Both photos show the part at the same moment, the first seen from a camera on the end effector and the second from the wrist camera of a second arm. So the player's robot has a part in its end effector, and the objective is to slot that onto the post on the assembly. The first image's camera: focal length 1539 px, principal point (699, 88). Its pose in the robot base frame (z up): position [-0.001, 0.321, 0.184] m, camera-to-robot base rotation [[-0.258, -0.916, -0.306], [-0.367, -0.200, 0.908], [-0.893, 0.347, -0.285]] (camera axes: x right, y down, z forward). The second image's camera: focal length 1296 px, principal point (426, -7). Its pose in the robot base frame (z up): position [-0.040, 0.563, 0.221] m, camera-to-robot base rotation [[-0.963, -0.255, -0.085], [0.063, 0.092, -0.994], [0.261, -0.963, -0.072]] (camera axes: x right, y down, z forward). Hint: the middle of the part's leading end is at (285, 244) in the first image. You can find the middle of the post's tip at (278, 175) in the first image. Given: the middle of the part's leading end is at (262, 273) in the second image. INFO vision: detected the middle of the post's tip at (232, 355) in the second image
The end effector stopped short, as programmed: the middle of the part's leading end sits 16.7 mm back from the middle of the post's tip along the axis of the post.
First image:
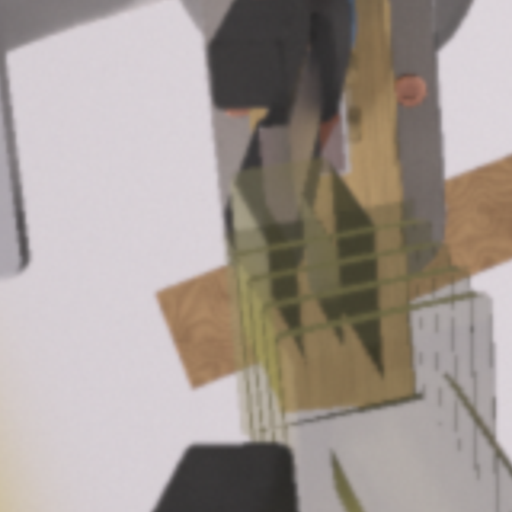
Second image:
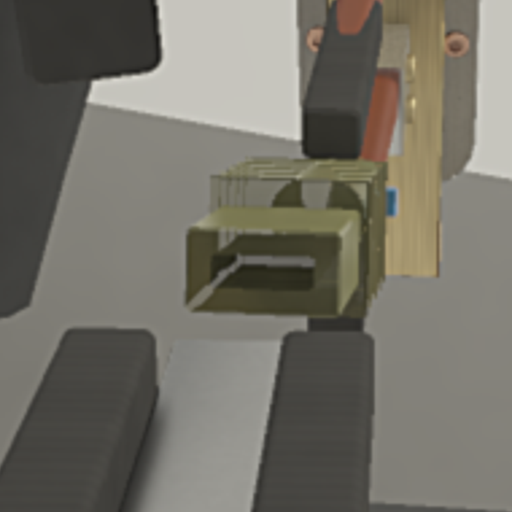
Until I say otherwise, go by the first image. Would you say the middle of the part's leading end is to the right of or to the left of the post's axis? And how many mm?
right, 2.1 mm
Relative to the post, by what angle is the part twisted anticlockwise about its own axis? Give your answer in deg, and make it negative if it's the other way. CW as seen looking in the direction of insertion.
0
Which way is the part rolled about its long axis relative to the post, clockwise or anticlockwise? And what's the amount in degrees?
0°
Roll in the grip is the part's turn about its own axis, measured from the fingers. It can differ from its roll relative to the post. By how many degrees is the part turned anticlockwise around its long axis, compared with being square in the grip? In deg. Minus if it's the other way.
-2
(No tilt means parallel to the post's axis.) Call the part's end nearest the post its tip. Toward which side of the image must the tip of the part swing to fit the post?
Right
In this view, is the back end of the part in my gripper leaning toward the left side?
No
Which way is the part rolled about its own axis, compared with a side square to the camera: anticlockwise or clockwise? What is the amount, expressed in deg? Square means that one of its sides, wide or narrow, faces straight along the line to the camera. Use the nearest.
clockwise, 22°
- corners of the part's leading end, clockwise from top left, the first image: (228, 170), (328, 154), (339, 313), (243, 333)
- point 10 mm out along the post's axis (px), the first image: (267, 212)
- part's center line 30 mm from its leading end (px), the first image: (393, 429)
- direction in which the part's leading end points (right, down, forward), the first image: [-0.46, -0.32, 0.83]
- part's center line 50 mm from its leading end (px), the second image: (339, 194)
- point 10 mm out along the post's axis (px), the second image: (247, 290)
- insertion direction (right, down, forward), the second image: [0.01, 0.30, -0.96]
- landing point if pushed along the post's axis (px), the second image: (238, 377)
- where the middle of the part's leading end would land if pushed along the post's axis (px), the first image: (301, 178)
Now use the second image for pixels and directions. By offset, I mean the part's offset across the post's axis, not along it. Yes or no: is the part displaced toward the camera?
No
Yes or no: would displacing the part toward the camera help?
Yes
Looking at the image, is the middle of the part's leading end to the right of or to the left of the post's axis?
right
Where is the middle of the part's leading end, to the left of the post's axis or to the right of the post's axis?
right
